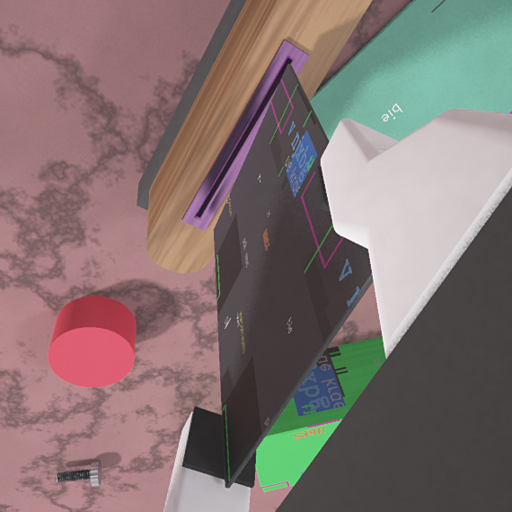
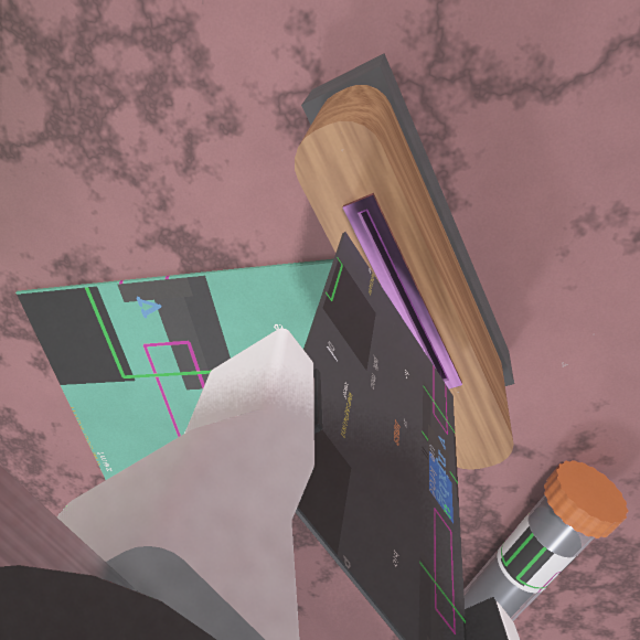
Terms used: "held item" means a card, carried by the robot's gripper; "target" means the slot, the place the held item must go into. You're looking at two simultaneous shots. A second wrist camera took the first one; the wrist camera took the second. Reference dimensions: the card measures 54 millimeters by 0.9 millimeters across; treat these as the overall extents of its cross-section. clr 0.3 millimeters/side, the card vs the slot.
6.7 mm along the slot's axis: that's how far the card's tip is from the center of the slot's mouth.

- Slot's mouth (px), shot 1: (241, 144)
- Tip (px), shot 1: (248, 154)
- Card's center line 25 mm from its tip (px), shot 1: (256, 197)
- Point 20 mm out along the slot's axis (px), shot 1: (250, 172)
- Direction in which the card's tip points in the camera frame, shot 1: [-0.10, -0.60, 0.80]
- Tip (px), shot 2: (400, 317)
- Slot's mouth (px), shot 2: (406, 302)
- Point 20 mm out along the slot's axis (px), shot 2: (403, 344)
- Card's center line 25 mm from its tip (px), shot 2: (396, 370)
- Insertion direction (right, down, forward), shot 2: [0.17, -0.53, 0.83]
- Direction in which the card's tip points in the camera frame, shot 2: [0.17, -0.47, 0.87]
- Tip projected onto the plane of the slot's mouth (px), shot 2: (401, 304)
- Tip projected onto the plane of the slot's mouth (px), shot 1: (245, 145)
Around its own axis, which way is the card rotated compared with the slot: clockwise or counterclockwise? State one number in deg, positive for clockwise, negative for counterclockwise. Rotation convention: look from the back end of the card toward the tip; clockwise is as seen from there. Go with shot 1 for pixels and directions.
-8
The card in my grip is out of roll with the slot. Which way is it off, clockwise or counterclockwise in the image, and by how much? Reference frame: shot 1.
Counterclockwise, by 8°.
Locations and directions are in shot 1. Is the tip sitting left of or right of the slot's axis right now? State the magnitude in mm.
1 mm right
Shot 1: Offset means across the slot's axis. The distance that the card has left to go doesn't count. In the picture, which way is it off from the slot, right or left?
right
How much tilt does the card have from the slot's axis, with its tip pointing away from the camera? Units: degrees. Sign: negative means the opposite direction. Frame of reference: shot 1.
-1
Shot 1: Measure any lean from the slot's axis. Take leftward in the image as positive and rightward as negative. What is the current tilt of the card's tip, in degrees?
-4°
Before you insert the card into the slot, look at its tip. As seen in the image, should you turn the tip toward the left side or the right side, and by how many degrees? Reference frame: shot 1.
The left side, 4 degrees
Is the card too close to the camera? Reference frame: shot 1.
No.
